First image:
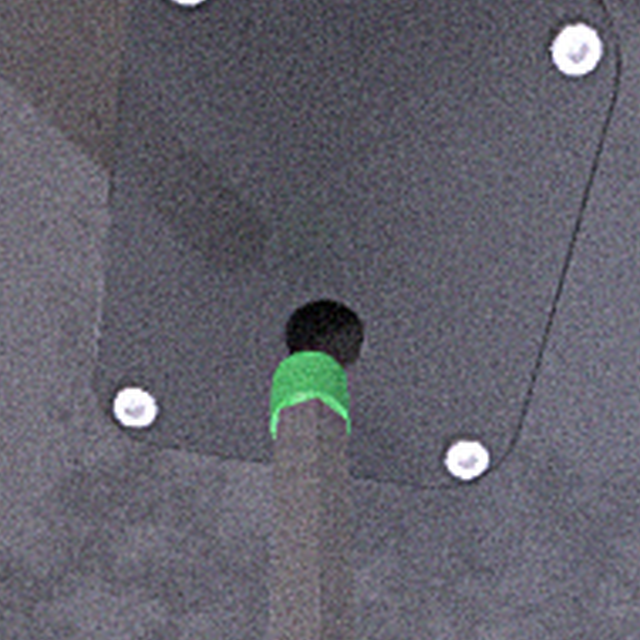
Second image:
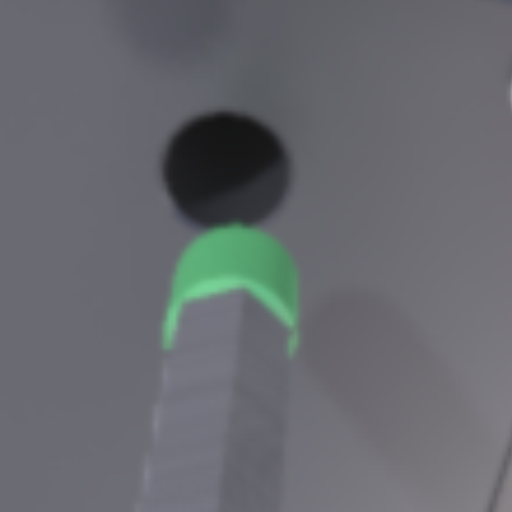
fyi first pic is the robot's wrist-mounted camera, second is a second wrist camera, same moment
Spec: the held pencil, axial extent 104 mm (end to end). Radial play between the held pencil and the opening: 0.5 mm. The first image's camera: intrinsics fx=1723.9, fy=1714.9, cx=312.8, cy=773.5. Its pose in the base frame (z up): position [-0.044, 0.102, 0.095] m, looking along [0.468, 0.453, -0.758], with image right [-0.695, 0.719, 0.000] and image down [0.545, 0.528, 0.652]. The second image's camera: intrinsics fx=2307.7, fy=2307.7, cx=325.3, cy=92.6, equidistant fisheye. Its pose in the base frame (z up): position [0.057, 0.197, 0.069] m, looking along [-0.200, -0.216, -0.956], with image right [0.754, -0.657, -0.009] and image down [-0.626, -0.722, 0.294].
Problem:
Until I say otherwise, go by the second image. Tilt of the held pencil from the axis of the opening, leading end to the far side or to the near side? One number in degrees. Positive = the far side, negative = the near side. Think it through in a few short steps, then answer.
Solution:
If it were straight, the held pencil would be seen about 22° from end-on
It's seen about 22° from end-on
Its tail end leans 22 - 22 = 0°
=> 0
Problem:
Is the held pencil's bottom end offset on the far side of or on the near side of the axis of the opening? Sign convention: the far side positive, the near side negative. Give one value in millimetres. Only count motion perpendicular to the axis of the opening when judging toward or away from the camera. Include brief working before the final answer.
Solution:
The second image: leading end at [237, 278], opening at [225, 174]
The first image: leading end at [309, 381], opening at [324, 338]
Let g be the gap along the axis, d the offset away from the second image's camera, and s the offset to the right in the second image
s ≈ 1.7 mm
In the second image it looks 6.4 mm out along the axis: 0.33 g + 0.94 d - 0.02 s = 6.4
In the first image it looks 4.3 mm out along the axis: 0.45 g - 0.89 d - 0.06 s = 4.3
Solving: g = 13.8 mm, d = 2.0 mm
=> 2.0
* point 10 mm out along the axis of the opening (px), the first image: [324, 382]
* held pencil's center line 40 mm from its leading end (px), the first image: [311, 602]
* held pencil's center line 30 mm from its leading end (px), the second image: [208, 497]
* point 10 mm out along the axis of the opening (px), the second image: [218, 225]
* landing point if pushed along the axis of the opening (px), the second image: [246, 204]
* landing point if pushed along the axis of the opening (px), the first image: [309, 321]
